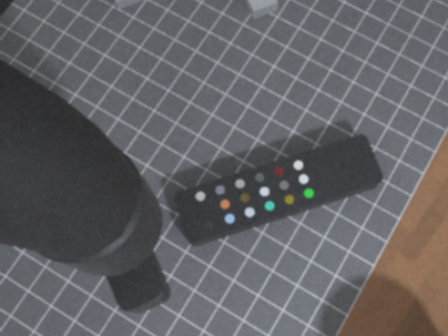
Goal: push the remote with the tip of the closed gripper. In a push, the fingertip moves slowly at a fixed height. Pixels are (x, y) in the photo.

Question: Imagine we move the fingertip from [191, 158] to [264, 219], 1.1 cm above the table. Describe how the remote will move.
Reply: It slides, and turns counterclockwise by about 30° (seen from above).
